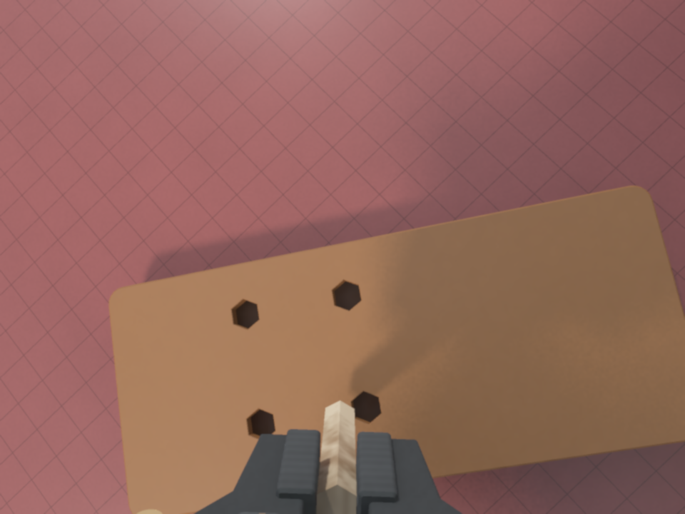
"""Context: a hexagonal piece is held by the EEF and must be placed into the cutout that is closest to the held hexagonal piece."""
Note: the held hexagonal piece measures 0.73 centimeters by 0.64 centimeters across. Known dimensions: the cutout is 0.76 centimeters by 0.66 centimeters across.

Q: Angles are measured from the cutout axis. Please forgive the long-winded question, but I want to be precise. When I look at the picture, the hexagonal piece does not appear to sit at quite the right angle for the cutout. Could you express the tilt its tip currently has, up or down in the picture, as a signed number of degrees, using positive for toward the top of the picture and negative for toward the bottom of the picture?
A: +16°

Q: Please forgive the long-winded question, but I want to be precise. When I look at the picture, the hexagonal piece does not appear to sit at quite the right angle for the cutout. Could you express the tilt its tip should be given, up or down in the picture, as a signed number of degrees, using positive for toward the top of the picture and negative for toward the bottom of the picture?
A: -16°

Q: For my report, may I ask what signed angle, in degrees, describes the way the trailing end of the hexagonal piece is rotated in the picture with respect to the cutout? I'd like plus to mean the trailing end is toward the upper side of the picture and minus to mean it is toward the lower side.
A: -16°

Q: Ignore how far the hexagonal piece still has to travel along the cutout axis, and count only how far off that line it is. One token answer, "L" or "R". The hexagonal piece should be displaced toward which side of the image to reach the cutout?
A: R

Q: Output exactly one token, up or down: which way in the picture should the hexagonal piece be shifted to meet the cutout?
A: up

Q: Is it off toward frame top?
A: No

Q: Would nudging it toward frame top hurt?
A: No

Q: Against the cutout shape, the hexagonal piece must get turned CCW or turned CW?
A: CCW

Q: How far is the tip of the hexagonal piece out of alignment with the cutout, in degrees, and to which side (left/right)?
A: 8 degrees, left

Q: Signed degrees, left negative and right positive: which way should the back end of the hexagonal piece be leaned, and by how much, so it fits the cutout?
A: -8°

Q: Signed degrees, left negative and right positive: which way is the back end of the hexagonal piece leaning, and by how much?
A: +8°
